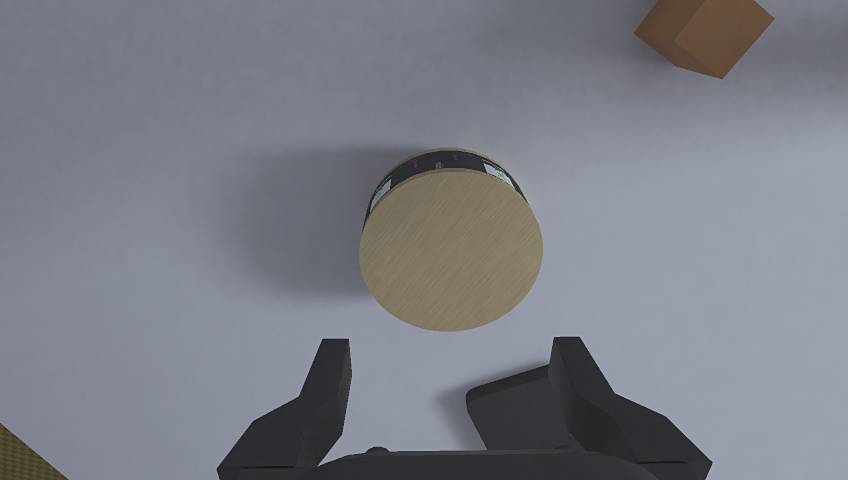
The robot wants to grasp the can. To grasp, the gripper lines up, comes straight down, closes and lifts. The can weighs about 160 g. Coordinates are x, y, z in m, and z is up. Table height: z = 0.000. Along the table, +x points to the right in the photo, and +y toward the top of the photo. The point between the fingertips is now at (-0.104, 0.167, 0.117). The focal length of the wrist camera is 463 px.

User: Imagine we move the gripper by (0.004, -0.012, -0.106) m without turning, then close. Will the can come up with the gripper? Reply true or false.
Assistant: false

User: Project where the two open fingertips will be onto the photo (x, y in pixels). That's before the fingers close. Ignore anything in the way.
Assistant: (386, 229) and (501, 228)

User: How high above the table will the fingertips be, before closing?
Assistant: 0.011 m

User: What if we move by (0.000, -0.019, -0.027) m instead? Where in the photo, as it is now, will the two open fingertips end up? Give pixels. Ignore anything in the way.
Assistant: (363, 346) and (524, 345)

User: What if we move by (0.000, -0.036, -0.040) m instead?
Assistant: (369, 358) and (513, 356)

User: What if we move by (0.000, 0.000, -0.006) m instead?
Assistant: (351, 343) and (544, 342)

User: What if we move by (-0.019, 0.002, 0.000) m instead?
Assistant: (285, 351) and (487, 350)

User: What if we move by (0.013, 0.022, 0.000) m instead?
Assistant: (392, 293) and (608, 292)

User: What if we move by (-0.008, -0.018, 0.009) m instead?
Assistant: (324, 426) and (524, 424)

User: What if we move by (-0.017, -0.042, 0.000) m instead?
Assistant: (308, 455) and (483, 453)

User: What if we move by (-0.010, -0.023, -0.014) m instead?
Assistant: (332, 380) and (503, 379)
